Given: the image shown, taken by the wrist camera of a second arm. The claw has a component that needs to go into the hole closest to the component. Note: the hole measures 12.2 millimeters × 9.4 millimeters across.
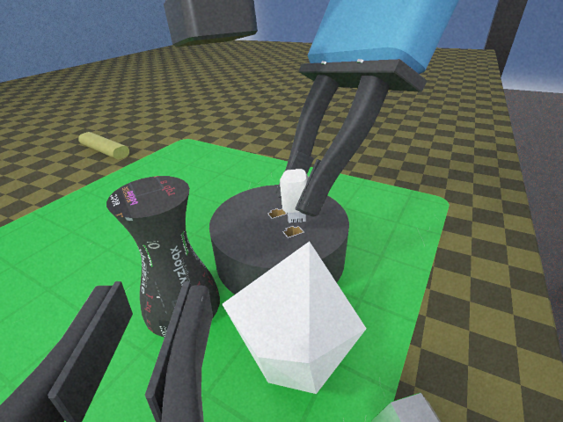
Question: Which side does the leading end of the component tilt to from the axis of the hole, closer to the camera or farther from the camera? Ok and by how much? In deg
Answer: 16.3° farther
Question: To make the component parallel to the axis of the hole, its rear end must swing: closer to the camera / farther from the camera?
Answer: Farther
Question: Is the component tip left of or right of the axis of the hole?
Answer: Right
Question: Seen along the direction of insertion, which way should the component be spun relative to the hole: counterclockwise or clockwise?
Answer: It should be spun counterclockwise.
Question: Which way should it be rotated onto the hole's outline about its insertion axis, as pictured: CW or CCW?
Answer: CCW
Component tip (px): [296, 218]
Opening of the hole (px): [293, 231]
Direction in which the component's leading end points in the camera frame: [0.07, 0.62, 0.78]
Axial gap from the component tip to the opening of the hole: 11 mm
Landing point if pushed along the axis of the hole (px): [296, 231]
